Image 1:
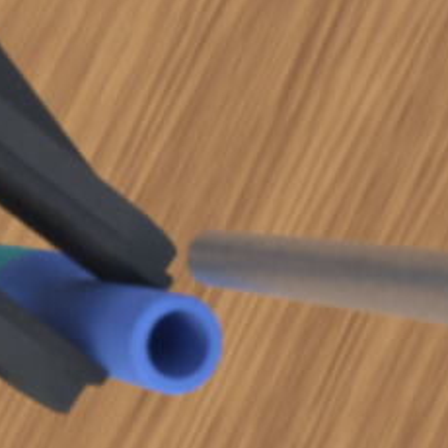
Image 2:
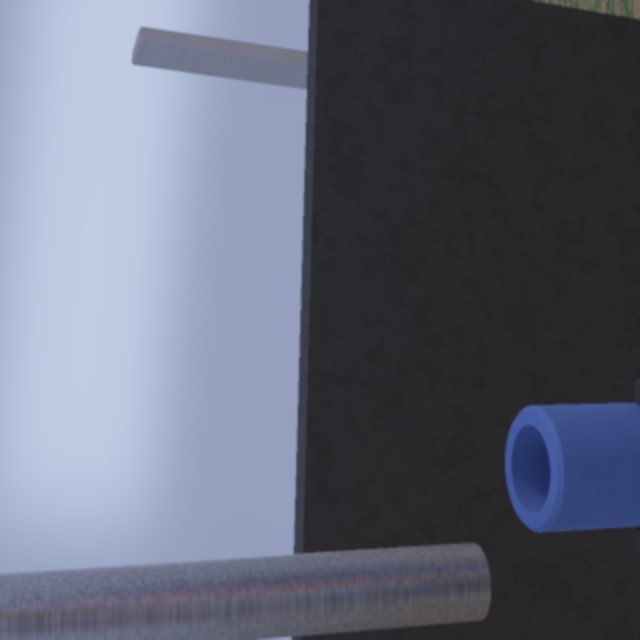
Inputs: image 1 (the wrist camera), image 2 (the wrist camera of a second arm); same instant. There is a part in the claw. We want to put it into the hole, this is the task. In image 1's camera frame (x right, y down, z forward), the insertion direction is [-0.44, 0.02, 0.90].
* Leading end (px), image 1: [212, 257]
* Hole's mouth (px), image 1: [178, 344]
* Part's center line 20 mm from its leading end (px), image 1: [305, 269]
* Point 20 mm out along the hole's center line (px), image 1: [261, 363]
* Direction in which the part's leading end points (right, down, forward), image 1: [-0.46, 0.01, 0.89]
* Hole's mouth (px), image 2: [530, 468]
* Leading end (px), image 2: [475, 581]
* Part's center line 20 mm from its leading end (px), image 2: [230, 599]
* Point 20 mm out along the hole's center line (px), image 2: [309, 478]
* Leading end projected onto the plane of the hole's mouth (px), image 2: [560, 575]
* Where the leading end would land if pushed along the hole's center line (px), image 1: [183, 254]

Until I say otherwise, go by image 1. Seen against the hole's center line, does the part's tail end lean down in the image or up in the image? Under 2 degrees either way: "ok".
ok

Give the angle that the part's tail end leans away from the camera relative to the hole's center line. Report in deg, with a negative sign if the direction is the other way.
1

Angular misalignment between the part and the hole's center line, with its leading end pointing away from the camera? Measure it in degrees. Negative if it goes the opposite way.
-1

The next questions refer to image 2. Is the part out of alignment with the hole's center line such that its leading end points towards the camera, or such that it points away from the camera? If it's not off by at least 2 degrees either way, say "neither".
neither
